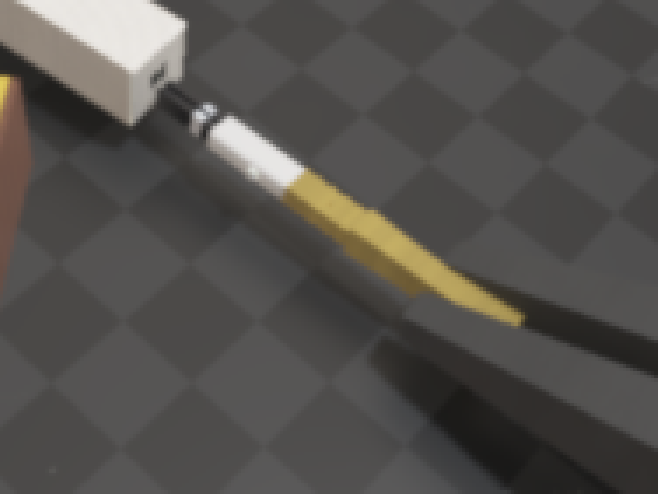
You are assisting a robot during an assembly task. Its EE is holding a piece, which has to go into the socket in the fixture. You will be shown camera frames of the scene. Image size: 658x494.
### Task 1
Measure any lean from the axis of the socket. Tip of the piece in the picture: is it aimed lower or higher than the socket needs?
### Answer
higher

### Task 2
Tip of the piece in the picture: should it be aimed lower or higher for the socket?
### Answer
lower

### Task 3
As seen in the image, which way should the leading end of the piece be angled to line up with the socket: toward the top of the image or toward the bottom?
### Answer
bottom

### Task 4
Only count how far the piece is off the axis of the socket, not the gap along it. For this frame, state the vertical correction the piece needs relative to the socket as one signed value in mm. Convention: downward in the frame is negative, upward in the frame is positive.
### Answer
+2.2 mm

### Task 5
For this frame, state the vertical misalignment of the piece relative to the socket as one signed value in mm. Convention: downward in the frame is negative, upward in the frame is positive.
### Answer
-2.2 mm
